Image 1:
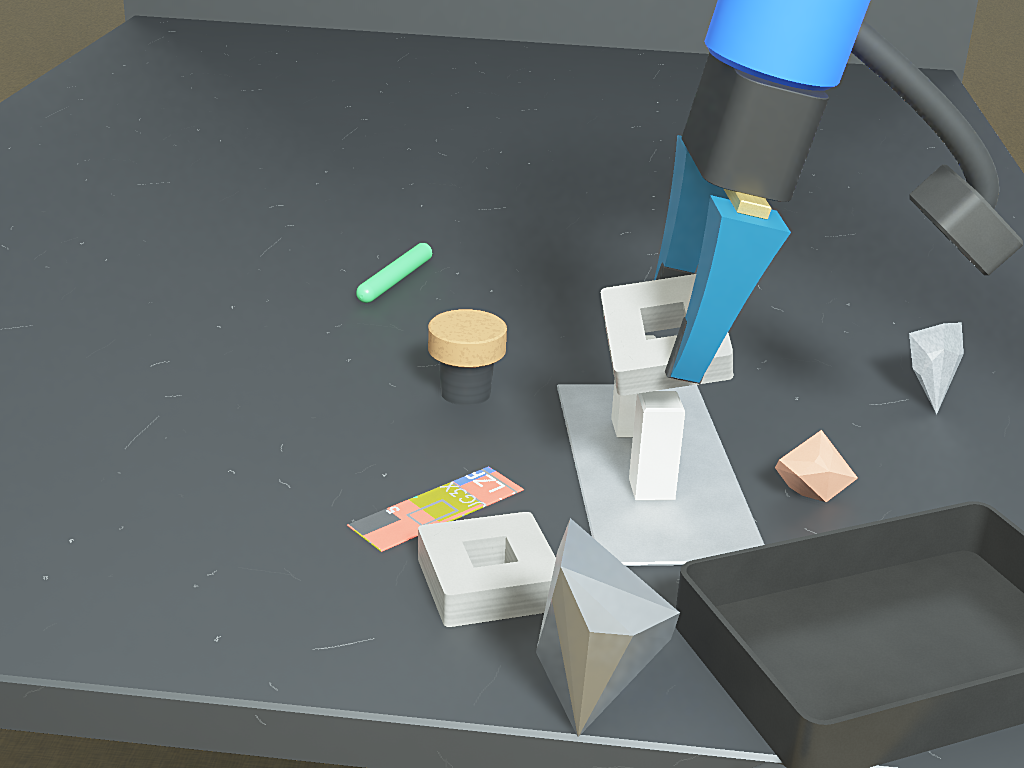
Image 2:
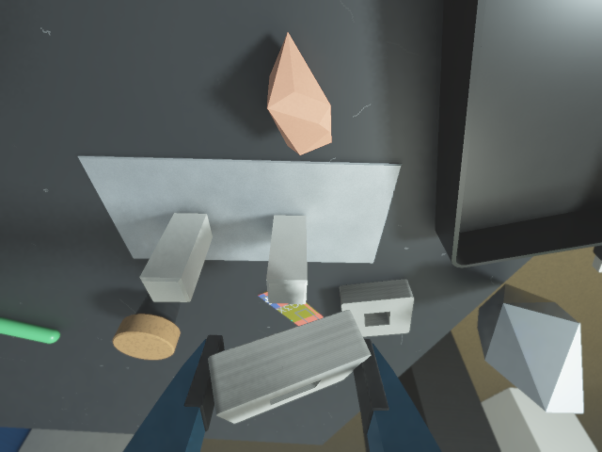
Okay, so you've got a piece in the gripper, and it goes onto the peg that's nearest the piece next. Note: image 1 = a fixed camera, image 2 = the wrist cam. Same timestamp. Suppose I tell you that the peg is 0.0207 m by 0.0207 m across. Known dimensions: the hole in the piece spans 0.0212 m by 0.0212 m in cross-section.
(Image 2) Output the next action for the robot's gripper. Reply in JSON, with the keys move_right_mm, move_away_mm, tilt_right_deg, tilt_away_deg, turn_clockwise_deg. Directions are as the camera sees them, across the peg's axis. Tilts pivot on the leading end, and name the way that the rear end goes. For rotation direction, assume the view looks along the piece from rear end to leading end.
{"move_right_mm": 0.8, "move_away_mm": 0.2, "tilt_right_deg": -20, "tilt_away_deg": -12, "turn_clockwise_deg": -1}
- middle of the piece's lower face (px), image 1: (666,345)
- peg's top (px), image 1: (661,399)
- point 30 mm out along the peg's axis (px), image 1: (666,345)
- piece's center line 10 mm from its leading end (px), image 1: (665,331)
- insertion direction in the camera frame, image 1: [-0.04, 0.88, 0.47]
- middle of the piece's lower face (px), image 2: (282,349)
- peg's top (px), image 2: (286,294)
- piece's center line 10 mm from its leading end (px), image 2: (289,373)
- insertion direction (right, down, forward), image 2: [0.00, -0.66, 0.75]
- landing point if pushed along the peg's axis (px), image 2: (285,293)
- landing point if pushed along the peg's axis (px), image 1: (661,398)
